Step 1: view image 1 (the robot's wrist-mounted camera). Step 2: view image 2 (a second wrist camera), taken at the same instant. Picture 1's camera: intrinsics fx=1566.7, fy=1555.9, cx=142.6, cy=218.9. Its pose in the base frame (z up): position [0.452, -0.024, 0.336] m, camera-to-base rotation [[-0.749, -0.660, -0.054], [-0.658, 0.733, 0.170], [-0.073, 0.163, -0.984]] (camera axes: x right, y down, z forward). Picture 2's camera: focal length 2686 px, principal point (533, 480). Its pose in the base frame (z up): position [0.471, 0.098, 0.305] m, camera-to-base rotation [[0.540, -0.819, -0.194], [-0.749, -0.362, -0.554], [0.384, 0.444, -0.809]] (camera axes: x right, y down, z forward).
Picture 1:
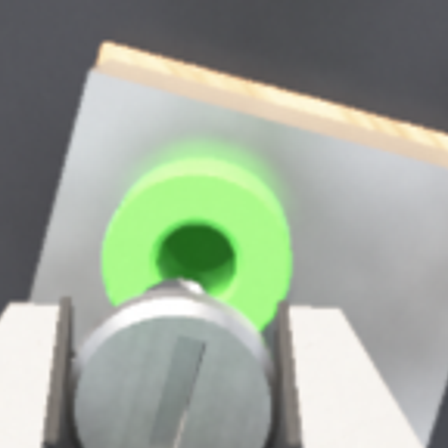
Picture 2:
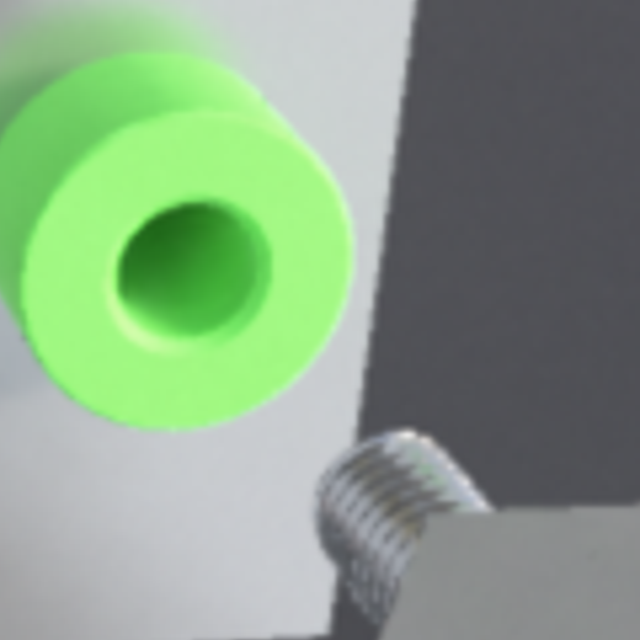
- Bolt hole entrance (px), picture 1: (196, 264)
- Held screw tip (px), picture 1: (173, 320)
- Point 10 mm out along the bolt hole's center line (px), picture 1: (193, 279)
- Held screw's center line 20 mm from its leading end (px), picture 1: (173, 359)
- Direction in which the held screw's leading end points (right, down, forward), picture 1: [0.02, -0.13, 0.99]
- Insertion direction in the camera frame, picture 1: [0.07, -0.16, 0.98]
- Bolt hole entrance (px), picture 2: (190, 276)
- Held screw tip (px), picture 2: (381, 498)
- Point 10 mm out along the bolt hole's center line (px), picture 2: (229, 330)
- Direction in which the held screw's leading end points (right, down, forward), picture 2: [-0.42, -0.48, 0.77]
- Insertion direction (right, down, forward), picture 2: [-0.38, -0.44, 0.81]
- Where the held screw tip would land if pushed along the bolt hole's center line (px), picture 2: (203, 261)
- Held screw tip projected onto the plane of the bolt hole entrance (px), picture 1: (189, 255)
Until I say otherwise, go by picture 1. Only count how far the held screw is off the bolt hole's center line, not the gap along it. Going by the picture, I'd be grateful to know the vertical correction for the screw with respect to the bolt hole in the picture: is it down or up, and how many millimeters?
Down, 1 mm
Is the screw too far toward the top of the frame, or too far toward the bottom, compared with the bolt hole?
Too far toward the top
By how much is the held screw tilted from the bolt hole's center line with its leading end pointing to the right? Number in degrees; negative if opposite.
-2.9
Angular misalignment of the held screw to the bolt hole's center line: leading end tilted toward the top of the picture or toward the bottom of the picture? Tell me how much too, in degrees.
1.9° down
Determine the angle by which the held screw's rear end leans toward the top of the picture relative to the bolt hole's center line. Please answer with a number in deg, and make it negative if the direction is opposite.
1.9
